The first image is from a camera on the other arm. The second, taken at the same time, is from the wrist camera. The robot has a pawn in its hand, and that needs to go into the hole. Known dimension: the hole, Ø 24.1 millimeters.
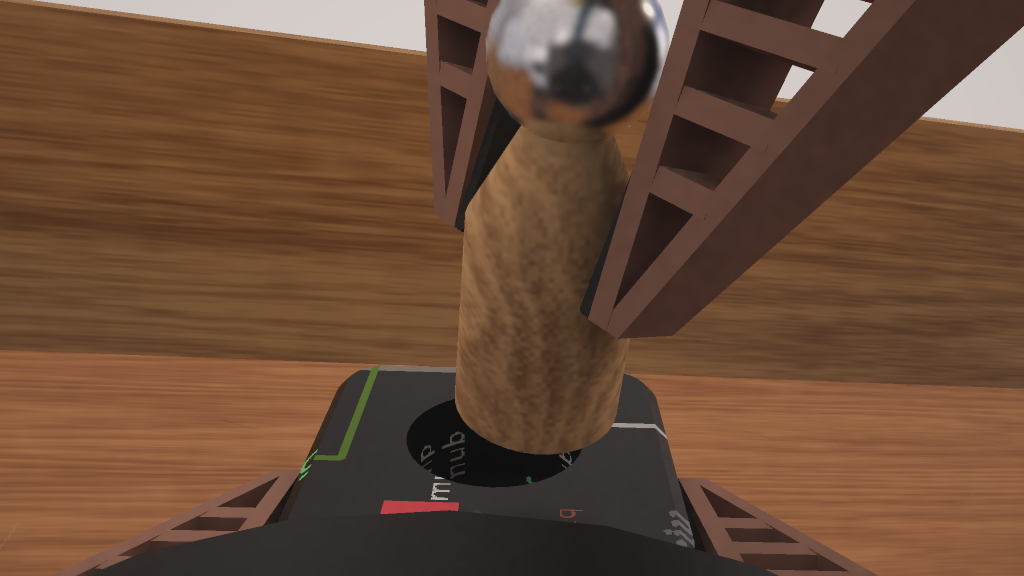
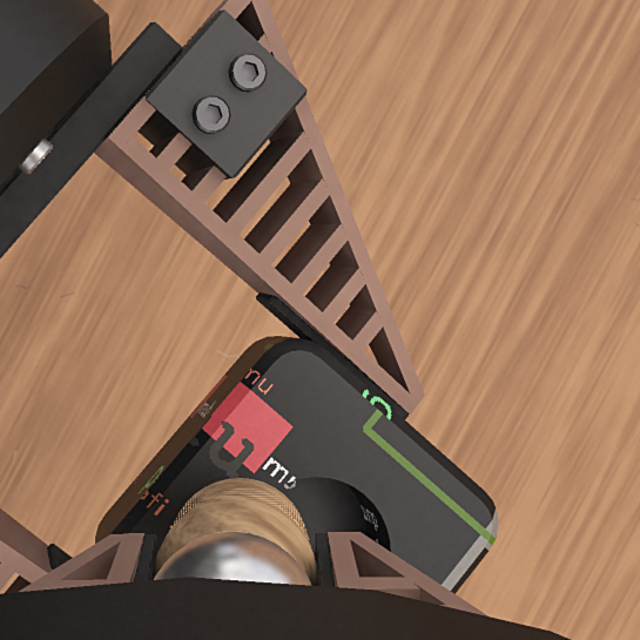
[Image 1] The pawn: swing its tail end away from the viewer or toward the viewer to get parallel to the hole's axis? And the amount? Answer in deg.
10° away
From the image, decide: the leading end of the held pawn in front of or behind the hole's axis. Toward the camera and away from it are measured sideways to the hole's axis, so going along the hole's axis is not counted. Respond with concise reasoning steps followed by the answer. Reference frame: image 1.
Image 1: leading end at (535, 402), hole at (495, 436)
Image 2: leading end at (239, 547), hole at (314, 556)
Let g be the gap along the axis, d the offset away from image 1's camera, and s the offset to the right in image 1
s ≈ 5.0 mm
In image 1 it looks 3.9 mm out along the axis: 0.86 g + 0.52 d - 0.01 s = 3.9
In image 2 it looks -8.1 mm out along the axis: 0.32 g + 0.94 d + 0.11 s = -8.1
Solving: g = 12.8 mm, d = -13.6 mm
Final answer: in front
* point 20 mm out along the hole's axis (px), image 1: (496, 300)
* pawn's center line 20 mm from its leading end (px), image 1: (553, 252)
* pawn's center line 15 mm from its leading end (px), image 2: (236, 568)
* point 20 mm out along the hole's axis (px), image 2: (348, 592)
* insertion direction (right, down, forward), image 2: [-0.19, 0.01, 0.98]
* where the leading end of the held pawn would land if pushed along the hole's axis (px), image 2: (226, 528)
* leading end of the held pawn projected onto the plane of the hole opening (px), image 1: (532, 494)
